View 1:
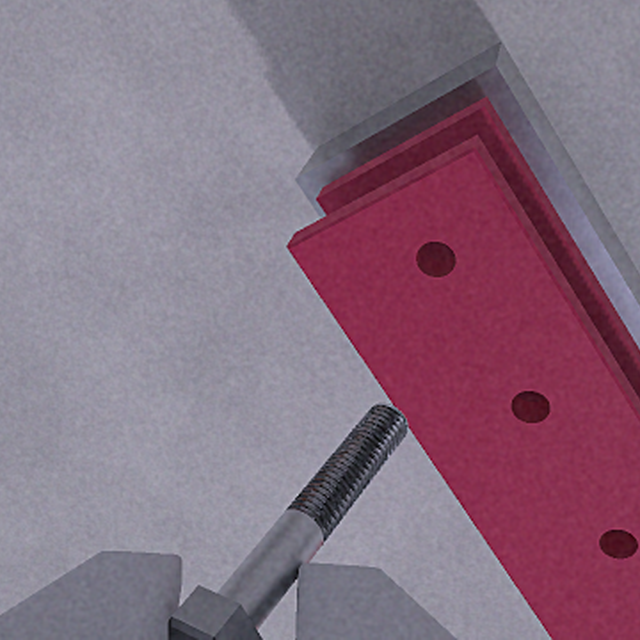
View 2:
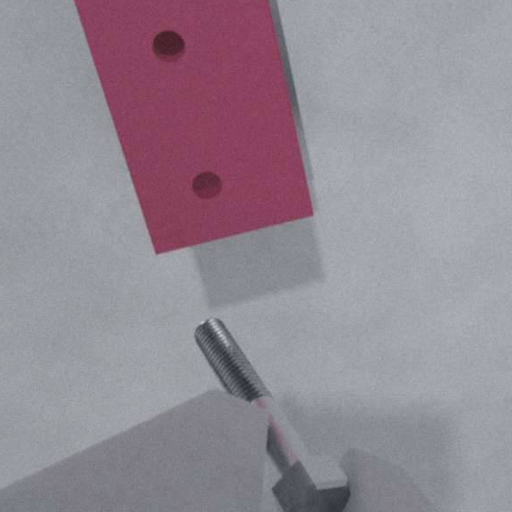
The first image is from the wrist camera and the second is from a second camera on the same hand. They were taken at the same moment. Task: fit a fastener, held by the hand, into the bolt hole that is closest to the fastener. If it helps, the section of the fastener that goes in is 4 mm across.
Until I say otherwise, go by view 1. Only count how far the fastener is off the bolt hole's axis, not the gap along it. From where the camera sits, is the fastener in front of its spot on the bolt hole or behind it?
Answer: in front
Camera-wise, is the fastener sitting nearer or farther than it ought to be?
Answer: nearer
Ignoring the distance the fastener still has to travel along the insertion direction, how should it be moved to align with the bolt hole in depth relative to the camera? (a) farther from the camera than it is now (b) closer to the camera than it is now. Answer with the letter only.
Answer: a
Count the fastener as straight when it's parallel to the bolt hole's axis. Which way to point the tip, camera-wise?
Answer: Away from the camera.
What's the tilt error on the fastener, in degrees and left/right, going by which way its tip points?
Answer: 16.3° right
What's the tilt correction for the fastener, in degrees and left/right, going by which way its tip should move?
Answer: 16.3° left
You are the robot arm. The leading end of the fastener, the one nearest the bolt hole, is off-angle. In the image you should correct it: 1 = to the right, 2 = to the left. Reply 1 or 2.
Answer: 2
